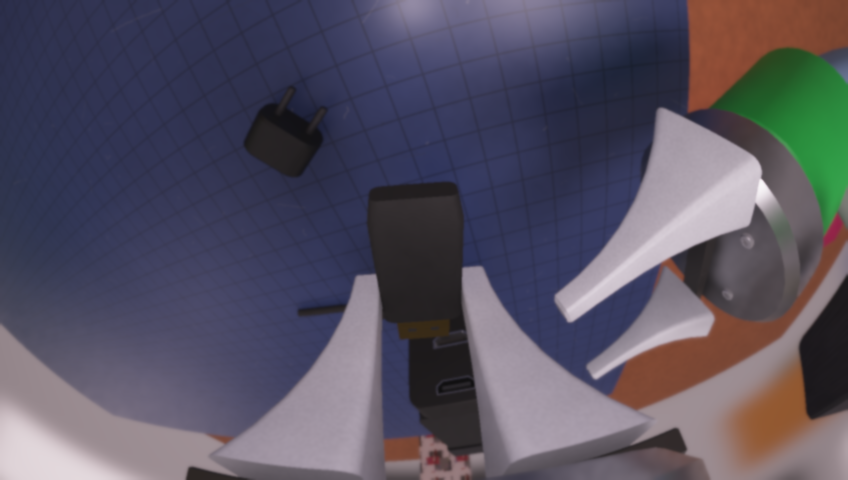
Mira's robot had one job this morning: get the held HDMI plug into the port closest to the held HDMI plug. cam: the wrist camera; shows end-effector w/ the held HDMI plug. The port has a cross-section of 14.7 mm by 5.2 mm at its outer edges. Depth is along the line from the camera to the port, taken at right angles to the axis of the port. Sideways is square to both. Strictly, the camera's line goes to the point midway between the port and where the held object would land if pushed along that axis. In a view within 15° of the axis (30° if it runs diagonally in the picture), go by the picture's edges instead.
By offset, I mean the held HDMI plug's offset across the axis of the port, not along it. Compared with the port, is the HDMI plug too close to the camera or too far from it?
Too close

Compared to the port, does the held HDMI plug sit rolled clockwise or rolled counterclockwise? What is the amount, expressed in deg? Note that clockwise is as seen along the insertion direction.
counterclockwise, 2 degrees
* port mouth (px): x=455, y=385
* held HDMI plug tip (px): x=423, y=332
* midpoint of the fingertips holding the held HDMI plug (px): x=419, y=278
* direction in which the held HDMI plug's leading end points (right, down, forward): [0.05, 0.80, 0.60]
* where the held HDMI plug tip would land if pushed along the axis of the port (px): x=456, y=387
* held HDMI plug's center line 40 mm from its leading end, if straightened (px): x=365, y=228
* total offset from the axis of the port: 1.0 mm
